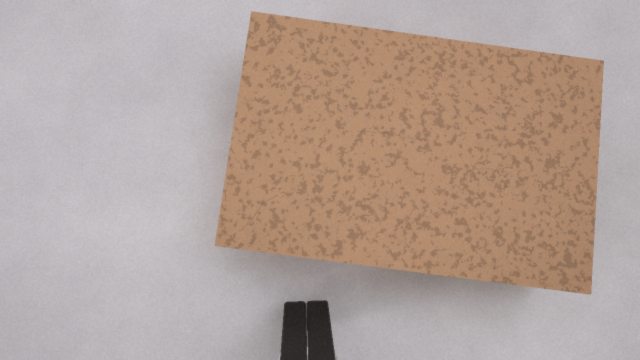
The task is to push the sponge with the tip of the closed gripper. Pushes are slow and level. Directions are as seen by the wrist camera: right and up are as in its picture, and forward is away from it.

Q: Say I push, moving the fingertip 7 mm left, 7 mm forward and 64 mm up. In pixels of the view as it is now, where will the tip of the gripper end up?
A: (284, 110)

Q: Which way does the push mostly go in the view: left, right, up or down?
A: up

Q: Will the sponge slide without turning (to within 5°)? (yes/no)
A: no

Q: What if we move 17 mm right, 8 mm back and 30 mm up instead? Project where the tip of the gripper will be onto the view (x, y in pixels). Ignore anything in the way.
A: (365, 218)

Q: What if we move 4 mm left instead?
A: (292, 315)
